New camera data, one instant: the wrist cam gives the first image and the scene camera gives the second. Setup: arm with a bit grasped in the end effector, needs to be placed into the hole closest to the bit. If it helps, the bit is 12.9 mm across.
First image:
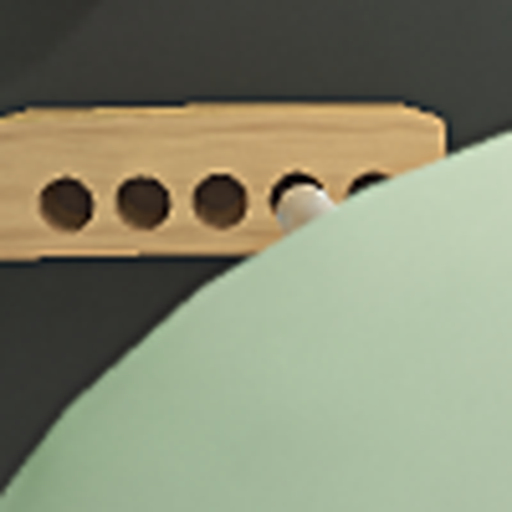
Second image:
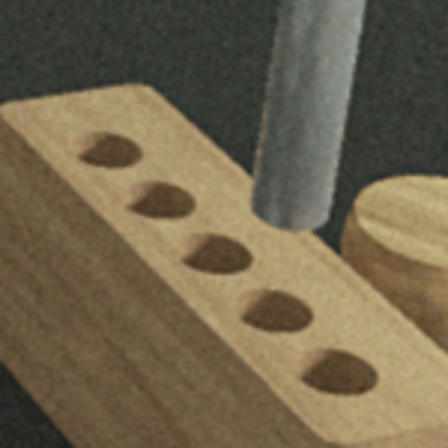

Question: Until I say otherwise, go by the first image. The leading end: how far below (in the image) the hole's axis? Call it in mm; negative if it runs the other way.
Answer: 0
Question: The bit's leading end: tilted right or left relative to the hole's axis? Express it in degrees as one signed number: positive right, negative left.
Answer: 0
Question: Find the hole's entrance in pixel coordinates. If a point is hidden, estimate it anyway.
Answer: (297, 200)
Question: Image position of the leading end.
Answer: (304, 212)
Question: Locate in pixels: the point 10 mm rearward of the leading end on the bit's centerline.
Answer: (308, 218)
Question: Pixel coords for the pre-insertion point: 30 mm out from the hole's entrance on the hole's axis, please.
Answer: (308, 219)
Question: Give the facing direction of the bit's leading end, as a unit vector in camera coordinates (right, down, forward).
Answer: [0.00, -0.27, 0.96]
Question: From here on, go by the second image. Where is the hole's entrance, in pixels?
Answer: (272, 310)
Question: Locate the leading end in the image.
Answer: (287, 216)
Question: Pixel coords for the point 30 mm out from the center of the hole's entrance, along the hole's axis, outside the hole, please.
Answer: (297, 155)
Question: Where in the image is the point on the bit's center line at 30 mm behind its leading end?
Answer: (313, 56)
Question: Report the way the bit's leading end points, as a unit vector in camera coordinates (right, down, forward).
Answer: [-0.05, 0.91, 0.41]
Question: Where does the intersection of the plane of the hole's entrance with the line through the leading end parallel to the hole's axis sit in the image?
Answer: (271, 311)
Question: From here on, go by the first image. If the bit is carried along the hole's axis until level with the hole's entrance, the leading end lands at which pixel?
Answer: (297, 201)
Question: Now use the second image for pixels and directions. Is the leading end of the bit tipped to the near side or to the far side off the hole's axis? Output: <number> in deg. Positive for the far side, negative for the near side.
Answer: 0
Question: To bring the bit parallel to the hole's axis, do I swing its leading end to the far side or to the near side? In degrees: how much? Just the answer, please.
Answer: 0°
